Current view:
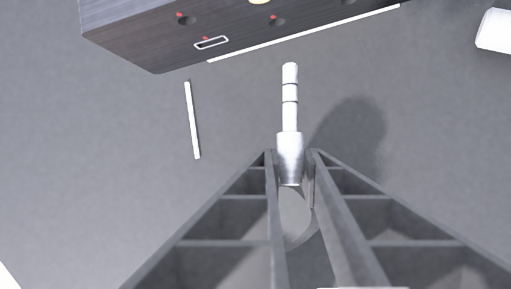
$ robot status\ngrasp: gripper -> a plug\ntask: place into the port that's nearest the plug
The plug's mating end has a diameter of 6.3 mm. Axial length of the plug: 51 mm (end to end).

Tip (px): (290, 64)
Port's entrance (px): (277, 22)
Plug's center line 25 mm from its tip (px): (290, 122)
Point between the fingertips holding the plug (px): (289, 168)
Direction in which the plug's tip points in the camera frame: [0.01, -0.99, 0.16]
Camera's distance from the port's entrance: 17.7 cm
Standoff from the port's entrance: 16.2 mm
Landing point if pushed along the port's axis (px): (282, 28)
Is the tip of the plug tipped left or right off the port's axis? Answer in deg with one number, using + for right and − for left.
11
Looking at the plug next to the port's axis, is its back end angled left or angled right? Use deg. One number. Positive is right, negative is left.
-11
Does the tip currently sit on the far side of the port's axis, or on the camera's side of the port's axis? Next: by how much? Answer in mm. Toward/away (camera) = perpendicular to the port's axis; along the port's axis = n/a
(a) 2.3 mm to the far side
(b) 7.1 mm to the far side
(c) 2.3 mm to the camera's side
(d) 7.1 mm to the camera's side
b
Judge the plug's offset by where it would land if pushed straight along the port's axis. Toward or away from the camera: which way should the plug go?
Toward the camera
